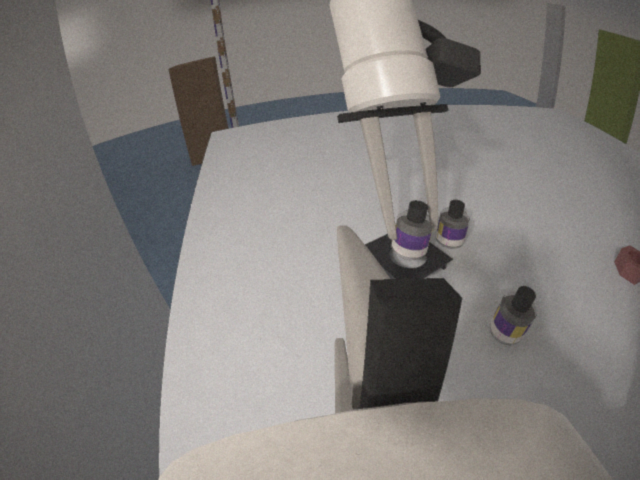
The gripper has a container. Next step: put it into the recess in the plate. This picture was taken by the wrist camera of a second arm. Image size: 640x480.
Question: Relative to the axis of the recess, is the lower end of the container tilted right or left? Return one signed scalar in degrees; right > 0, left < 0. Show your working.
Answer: Lower end at x=408, y=250
30 mm back along its center line: x=415, y=219
If it were straight, that would be at x=412, y=220
The difference has a component of 2.9 px right
At about 1.29 px/mm, that's 2.9 / 1.29 = 2.2 mm
Its top leans asin(2.2 / 30) = 4° that way, so its lower end points left
Answer: -4
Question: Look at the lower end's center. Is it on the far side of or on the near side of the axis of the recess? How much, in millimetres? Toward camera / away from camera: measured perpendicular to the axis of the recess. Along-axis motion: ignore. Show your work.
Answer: Lower end at x=408, y=250, recess at x=408, y=254
Gap along the axis ≈ 10.2 mm
Pushed straight in, it lands at x=407, y=259
Its miss has a component of 5.2 px to the near side
Scale that way ≈ 0.77 px/mm
Offset = 5.2 / 0.77 = 6.8 mm
Answer: near side, 6.8 mm
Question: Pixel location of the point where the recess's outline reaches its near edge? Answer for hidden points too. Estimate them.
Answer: x=406, y=267
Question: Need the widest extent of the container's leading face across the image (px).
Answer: 30 px
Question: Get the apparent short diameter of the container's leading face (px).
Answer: 18 px
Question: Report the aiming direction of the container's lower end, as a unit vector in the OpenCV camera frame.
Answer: [-0.02, 0.80, 0.60]
